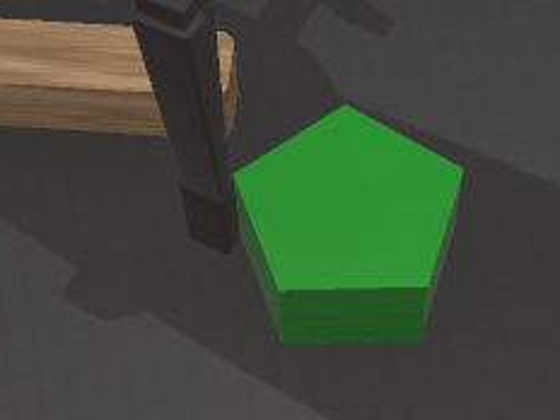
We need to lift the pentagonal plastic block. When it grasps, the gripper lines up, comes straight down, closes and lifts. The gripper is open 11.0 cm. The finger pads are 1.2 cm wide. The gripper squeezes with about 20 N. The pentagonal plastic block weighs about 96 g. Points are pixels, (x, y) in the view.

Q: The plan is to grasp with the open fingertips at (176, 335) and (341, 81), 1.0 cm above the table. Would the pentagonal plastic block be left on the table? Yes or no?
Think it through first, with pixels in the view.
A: Way in: clear.
The fingers overlap it by 2.2 cm from their tips.
They meet a corner or a slope.
That's too steep for friction to hold.
Answer: Yes
